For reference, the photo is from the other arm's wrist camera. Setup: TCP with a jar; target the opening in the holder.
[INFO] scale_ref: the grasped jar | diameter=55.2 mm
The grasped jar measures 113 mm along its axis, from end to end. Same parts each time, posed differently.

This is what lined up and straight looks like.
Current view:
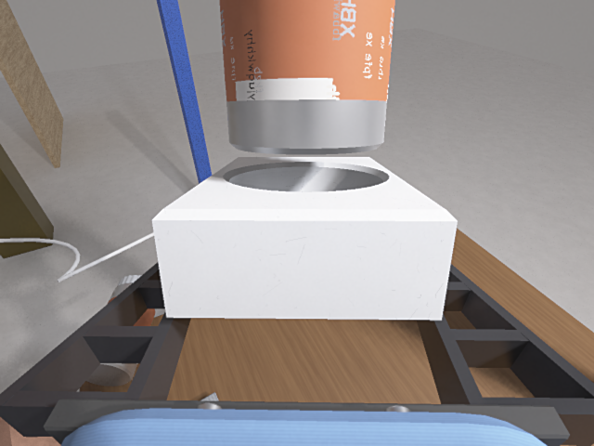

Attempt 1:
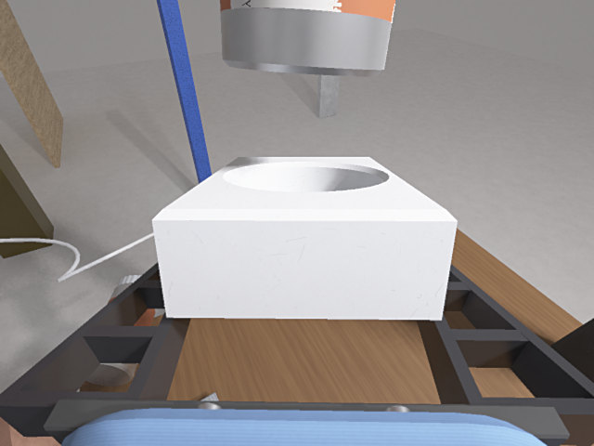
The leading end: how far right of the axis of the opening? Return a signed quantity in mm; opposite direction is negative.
-1.2
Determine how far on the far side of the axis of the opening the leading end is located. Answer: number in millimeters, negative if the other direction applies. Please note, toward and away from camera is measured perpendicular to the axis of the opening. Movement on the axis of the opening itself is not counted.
2.8
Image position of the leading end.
(303, 70)
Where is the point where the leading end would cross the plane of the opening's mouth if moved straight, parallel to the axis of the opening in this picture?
(302, 172)

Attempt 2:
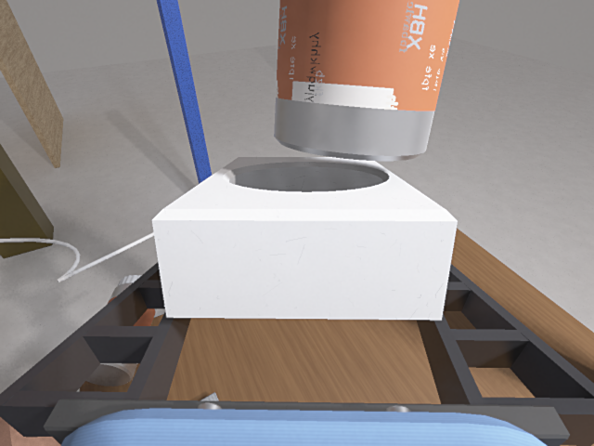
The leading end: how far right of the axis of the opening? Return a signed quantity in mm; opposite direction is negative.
15.3
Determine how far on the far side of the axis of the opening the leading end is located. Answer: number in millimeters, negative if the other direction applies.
3.7
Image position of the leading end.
(347, 145)
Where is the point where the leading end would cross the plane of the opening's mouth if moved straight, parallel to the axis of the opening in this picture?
(346, 172)

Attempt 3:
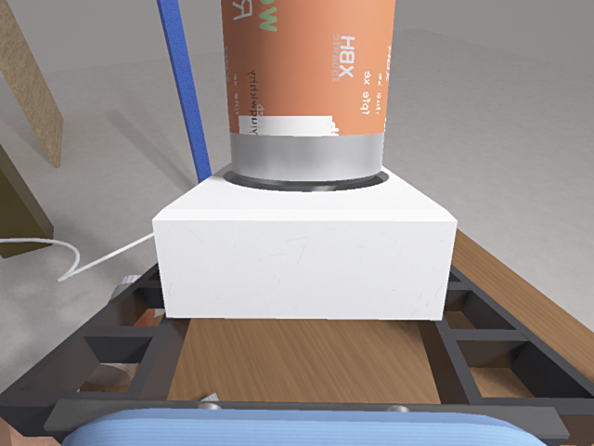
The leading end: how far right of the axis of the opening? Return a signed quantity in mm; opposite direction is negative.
0.1
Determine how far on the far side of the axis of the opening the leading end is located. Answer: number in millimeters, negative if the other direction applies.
1.0
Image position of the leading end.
(306, 171)
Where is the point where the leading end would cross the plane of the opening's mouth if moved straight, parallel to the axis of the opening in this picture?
(306, 172)

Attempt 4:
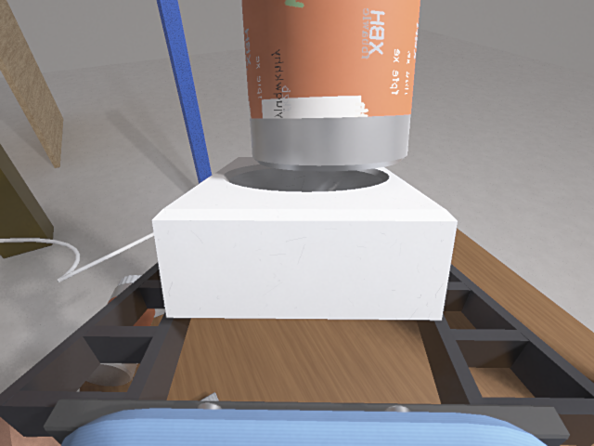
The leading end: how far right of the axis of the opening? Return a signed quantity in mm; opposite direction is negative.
8.3
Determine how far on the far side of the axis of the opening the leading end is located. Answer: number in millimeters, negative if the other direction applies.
-0.8
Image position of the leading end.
(328, 159)
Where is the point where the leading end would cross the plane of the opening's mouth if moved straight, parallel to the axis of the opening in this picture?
(327, 173)

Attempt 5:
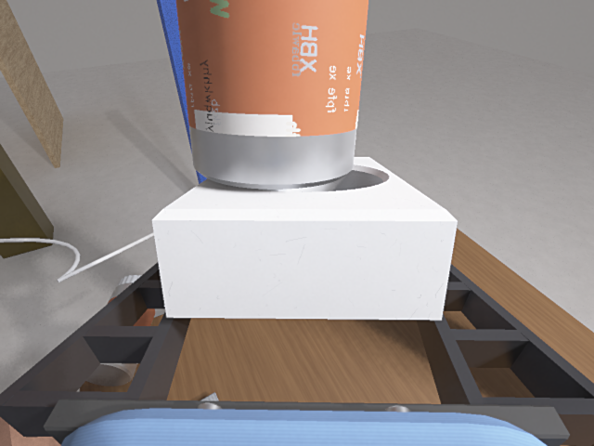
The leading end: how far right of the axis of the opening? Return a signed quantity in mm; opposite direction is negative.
-11.4
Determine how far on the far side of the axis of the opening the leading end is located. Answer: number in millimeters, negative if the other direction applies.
-5.7
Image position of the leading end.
(274, 167)
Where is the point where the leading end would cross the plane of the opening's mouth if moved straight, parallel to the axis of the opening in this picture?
(274, 176)

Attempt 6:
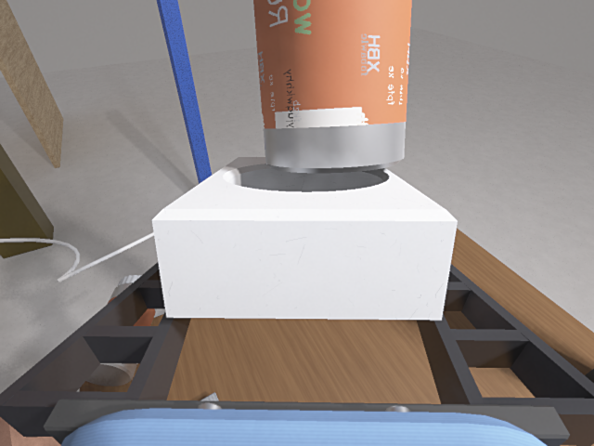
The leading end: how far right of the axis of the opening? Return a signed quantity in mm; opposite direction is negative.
10.7
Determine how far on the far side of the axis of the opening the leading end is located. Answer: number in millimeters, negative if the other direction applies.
13.1
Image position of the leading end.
(333, 163)
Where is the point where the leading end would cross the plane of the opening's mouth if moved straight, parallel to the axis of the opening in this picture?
(333, 168)

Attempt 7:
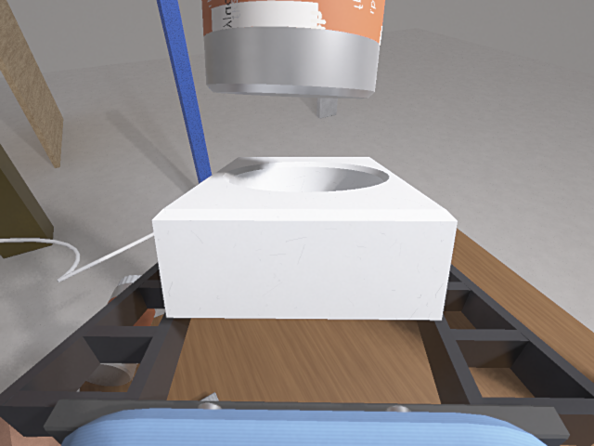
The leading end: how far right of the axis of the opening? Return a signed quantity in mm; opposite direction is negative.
-5.3
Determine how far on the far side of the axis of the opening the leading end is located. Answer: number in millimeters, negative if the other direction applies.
-4.3
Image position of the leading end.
(290, 95)
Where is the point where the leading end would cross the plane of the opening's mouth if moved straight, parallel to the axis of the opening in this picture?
(291, 175)
